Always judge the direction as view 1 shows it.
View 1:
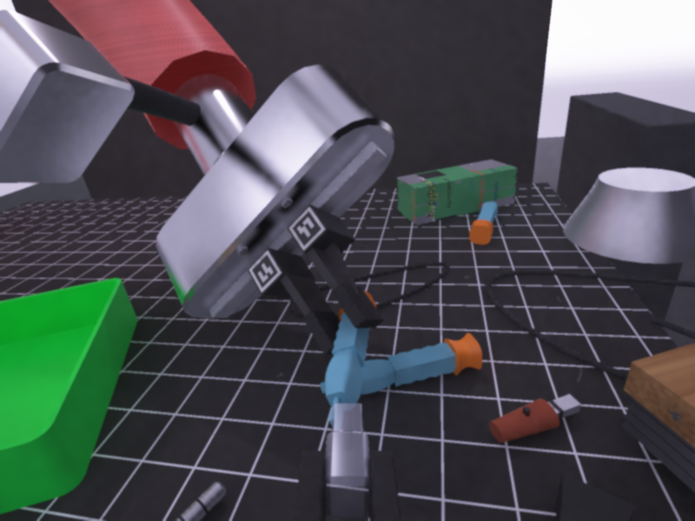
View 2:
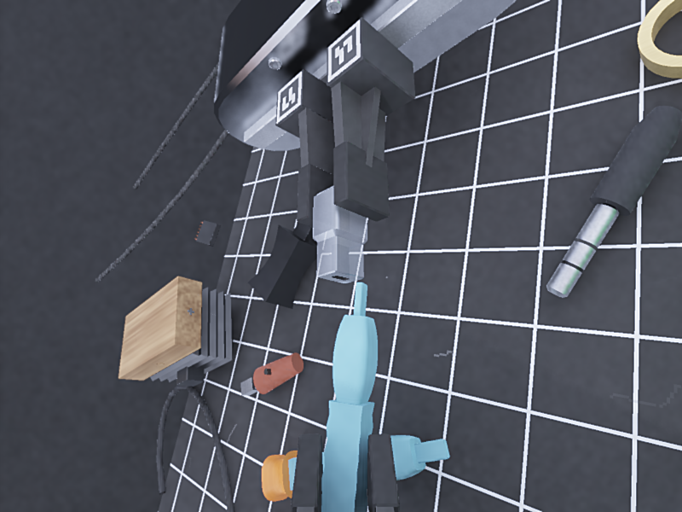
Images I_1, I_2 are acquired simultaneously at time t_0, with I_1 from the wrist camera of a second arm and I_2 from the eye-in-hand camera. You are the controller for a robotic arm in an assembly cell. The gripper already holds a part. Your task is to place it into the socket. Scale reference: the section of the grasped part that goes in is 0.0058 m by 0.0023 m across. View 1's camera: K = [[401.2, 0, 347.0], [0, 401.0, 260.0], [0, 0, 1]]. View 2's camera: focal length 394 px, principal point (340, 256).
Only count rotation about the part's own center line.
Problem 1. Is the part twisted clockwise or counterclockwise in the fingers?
clockwise
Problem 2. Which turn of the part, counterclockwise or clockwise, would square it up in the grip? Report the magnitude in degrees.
counterclockwise, 21.8 degrees
